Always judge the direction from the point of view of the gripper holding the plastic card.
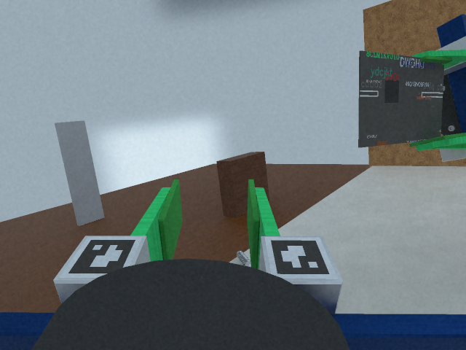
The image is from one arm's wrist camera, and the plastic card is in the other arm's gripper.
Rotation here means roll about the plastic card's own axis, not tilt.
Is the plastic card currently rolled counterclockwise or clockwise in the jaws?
Counterclockwise
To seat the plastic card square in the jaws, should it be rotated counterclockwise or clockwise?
Clockwise
